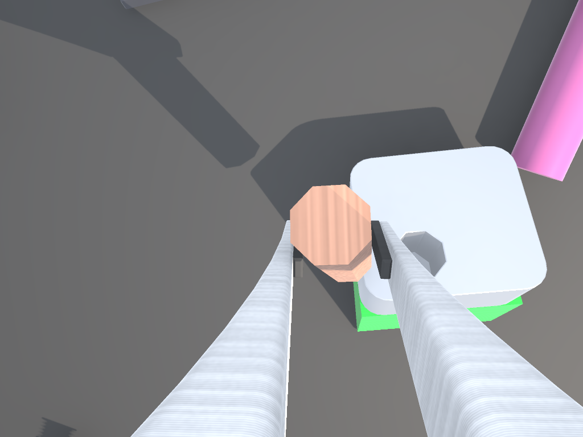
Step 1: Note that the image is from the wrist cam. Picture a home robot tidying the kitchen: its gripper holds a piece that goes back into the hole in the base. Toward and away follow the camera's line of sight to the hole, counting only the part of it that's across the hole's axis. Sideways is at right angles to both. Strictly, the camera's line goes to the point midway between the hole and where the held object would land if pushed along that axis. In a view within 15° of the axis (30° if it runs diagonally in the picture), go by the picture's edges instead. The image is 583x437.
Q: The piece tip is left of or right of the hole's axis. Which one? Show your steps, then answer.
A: Tip at [347, 258], hole at [420, 253]
Gap along the axis ≈ 3.2 mm
Pushed straight in, it lands at [346, 261]
Its miss has a component of 67.4 px left
Scale that way ≈ 3.16 px/mm
Offset = 67.4 / 3.16 = 21.3 mm
Answer: Left
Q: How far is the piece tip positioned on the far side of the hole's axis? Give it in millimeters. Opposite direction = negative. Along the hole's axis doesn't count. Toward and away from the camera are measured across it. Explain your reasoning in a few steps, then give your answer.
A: Tip at [347, 258], hole at [420, 253]
Gap along the axis ≈ 3.2 mm
Pushed straight in, it lands at [346, 261]
Its miss has a component of 29.7 px closer to the camera
Scale that way ≈ 2.93 px/mm
Offset = 29.7 / 2.93 = 10.1 mm
Answer: -10.1
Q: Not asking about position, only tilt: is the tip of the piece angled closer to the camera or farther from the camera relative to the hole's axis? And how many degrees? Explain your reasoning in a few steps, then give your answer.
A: Tip at [347, 258]
50 mm back along its center line: [334, 233]
If it were straight, that would be at [352, 188]
The difference has a component of 46.5 px closer to the camera
At about 4.36 px/mm, that's 46.5 / 4.36 = 10.7 mm
Its tail end leans asin(10.7 / 50) = 12° that way, so its tip points farther from the camera
Answer: Farther, 12°
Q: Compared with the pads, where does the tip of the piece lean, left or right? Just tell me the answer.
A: Right
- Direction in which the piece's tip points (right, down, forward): [0.17, 0.19, 0.97]
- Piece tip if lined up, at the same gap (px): [421, 250]
